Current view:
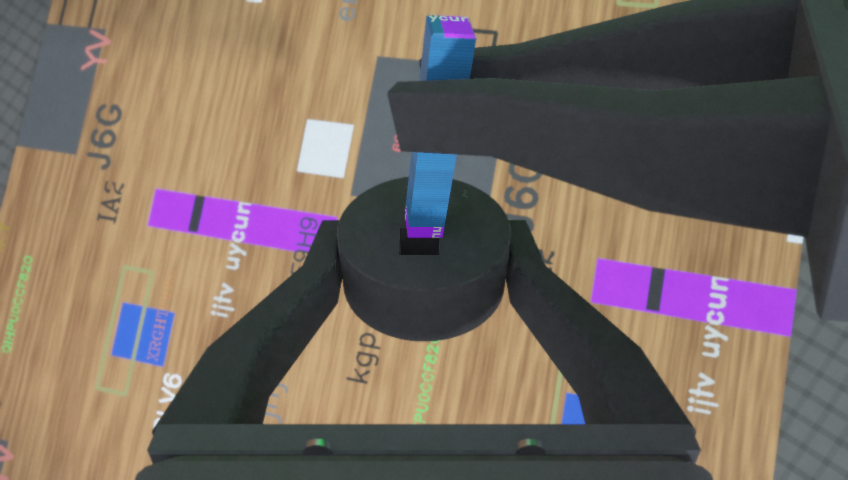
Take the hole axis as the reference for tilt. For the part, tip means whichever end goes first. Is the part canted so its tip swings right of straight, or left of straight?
Left
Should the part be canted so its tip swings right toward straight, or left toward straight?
Right
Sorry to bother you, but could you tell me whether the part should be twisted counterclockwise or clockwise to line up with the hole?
Clockwise
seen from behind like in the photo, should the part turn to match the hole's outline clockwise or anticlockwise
clockwise
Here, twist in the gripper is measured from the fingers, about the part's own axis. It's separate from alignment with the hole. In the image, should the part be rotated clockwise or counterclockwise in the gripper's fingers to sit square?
clockwise
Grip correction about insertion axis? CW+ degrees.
+28°
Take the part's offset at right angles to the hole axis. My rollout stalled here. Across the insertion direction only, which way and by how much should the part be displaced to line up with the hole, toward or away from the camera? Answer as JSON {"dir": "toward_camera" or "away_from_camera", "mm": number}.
{"dir": "toward_camera", "mm": 4.5}
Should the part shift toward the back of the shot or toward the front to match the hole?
Toward the front
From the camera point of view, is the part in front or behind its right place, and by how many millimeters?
Behind, 4.5 mm
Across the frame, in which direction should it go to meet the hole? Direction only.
left
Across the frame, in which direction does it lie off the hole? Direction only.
right
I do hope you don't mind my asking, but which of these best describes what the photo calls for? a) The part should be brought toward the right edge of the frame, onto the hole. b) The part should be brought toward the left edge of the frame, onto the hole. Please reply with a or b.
b
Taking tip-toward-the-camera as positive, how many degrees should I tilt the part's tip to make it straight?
2 degrees
